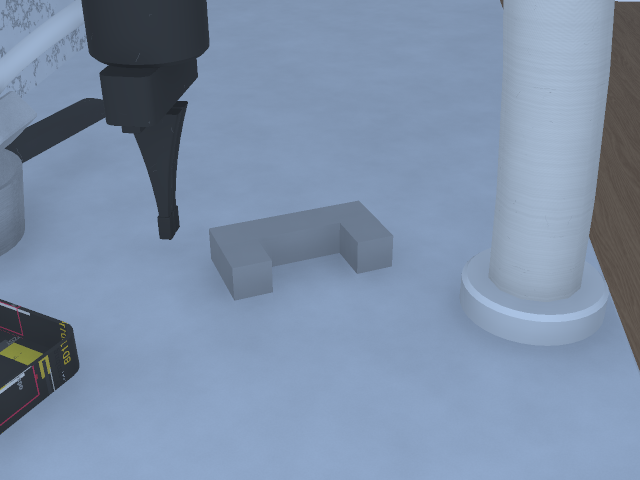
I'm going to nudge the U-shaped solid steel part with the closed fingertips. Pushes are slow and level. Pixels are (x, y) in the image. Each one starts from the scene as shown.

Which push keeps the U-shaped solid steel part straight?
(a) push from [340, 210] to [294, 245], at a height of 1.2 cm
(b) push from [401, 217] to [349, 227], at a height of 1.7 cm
(b)
